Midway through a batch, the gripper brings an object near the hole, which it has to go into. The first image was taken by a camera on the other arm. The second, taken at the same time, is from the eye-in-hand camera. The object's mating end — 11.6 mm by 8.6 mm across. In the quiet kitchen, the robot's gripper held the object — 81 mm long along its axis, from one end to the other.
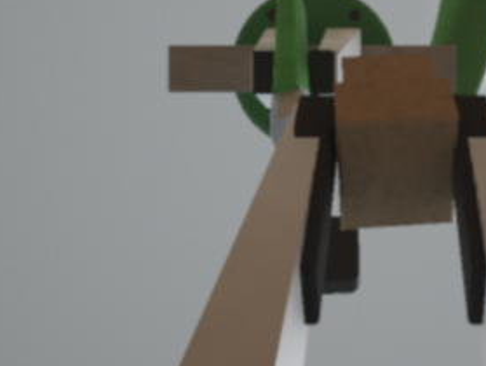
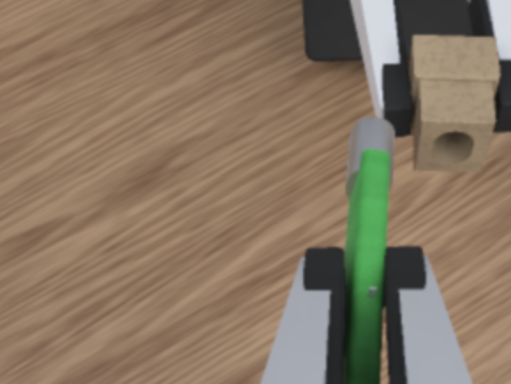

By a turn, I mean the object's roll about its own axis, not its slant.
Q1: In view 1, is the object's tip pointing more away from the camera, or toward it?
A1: Toward

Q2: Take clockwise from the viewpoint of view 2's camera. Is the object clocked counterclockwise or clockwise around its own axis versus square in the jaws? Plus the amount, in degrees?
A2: Clockwise, 12°

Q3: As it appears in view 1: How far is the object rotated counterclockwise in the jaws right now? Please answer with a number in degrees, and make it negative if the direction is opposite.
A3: +12
